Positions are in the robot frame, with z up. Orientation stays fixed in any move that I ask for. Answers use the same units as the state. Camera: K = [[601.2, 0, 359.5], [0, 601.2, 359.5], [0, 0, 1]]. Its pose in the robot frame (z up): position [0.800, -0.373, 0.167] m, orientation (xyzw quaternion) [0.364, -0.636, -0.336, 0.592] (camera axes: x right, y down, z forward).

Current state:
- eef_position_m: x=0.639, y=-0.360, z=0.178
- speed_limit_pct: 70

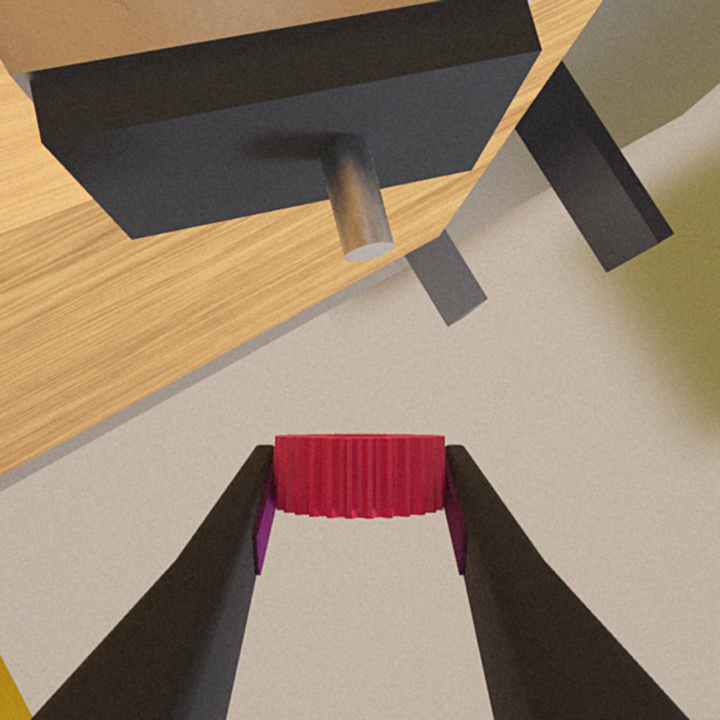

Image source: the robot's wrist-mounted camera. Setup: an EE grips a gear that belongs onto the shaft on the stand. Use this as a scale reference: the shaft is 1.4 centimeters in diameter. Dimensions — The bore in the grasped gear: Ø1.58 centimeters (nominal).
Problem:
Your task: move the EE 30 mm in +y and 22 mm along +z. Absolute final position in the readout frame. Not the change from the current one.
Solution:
x=0.639, y=-0.330, z=0.200
